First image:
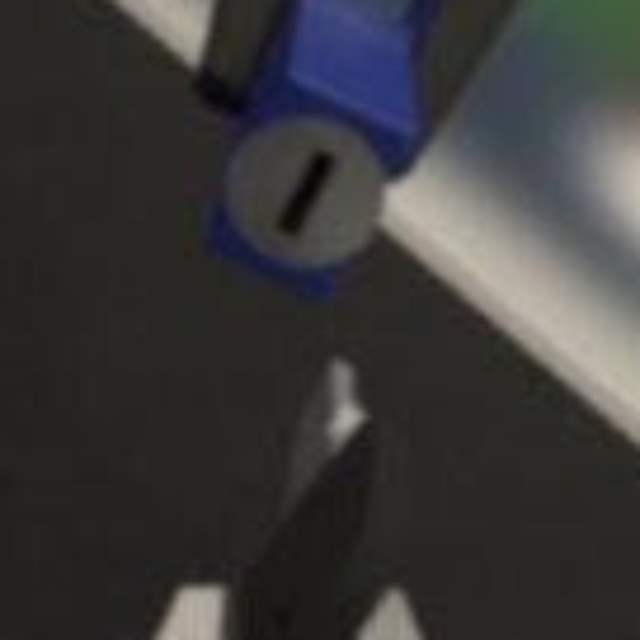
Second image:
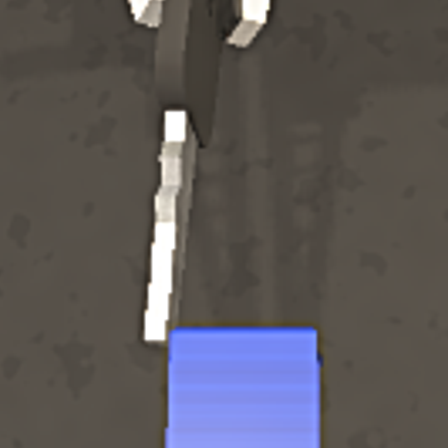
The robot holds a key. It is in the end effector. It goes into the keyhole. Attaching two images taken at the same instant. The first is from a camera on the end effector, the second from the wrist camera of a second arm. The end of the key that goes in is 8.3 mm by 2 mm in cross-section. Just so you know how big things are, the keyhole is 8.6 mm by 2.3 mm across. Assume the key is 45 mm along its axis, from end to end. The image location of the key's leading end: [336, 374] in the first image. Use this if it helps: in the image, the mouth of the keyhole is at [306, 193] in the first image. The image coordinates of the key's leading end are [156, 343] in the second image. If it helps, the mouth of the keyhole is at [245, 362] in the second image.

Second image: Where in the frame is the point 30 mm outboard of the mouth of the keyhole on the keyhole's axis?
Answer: [248, 81]
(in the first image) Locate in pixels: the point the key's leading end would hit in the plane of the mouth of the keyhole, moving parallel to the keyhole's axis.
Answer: [338, 342]
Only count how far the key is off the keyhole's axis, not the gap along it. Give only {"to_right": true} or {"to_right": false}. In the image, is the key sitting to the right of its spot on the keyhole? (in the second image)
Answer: {"to_right": false}
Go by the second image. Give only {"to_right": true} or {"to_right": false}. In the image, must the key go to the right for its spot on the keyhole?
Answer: {"to_right": true}
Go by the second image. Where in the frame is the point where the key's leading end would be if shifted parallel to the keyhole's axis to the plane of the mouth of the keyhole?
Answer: [155, 400]
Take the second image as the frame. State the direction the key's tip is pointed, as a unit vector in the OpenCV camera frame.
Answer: [-0.08, 0.97, -0.24]
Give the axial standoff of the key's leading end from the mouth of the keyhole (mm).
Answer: 6.2 mm
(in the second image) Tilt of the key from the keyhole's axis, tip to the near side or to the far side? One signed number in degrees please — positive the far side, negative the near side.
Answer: +6
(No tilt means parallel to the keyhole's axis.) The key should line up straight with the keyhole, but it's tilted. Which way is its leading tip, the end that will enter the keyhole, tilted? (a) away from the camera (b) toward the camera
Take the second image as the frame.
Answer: a
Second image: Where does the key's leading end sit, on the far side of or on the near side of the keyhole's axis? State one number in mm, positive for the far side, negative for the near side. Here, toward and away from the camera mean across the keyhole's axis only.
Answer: +12.9
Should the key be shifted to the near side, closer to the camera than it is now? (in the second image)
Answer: Yes
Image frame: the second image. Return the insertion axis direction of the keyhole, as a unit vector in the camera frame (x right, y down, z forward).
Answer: [0.00, 0.94, -0.33]
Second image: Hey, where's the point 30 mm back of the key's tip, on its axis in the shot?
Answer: [187, 80]
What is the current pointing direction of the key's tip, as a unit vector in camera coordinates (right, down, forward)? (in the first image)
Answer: [0.04, -0.40, 0.92]
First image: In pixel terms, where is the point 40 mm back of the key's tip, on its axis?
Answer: [302, 629]
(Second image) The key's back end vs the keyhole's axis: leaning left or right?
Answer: Right
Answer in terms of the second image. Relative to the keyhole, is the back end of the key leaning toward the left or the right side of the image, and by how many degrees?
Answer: Toward the right side, 5 degrees
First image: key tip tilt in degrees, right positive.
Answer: 2
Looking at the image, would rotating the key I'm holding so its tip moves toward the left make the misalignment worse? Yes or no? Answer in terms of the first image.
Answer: No
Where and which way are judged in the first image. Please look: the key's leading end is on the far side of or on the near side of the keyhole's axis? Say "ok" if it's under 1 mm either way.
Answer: Far side
